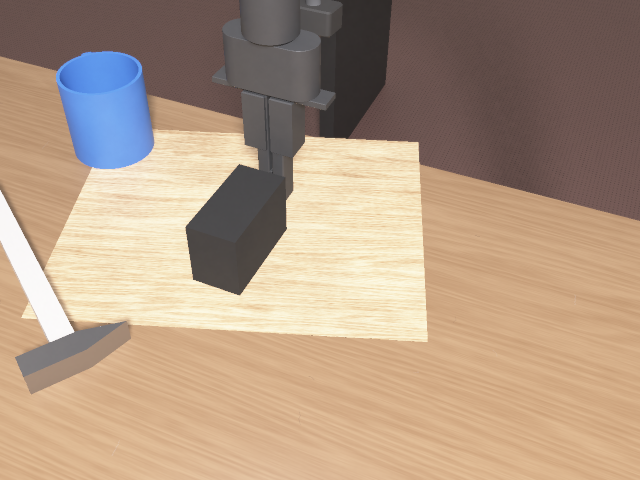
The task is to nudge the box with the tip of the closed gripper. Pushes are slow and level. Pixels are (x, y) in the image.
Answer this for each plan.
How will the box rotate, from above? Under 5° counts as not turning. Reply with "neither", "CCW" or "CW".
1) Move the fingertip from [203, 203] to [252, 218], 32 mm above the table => CW
